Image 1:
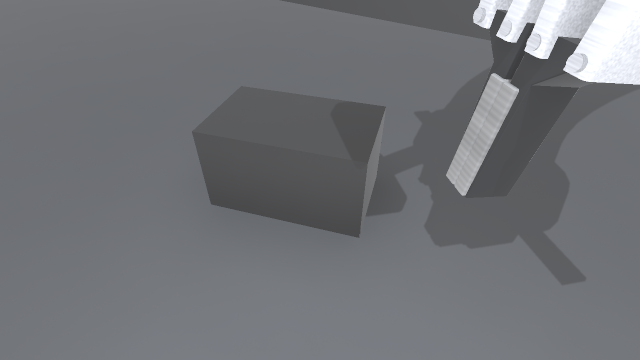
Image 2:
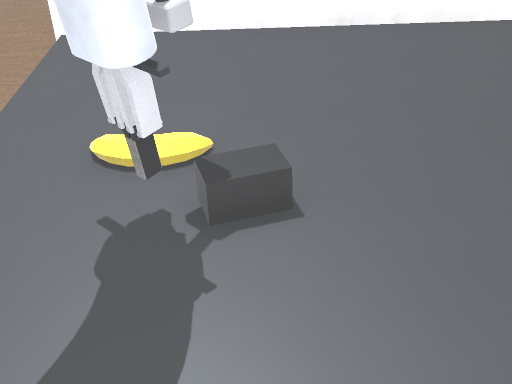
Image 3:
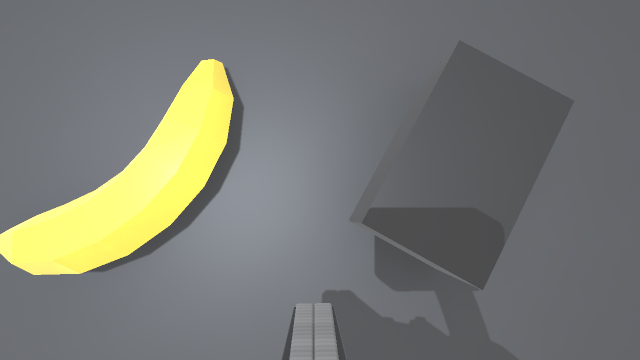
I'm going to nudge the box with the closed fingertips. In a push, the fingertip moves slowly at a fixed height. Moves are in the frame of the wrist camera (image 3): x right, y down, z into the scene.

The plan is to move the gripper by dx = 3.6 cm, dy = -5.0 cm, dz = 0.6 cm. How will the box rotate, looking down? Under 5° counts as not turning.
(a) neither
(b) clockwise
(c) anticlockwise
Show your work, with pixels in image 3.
The push goes from (314, 331) to (407, 195).
In image 3, it goes mostly up.
The center of mass is at (446, 168). Projected to the push's height, it's at (465, 162).
The push's line passes left of the center of mass.
Pushing up, left of the center of mass, turns it clockwise.
Answer: b

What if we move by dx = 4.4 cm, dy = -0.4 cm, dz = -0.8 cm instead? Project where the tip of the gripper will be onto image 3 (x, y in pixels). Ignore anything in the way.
(443, 332)
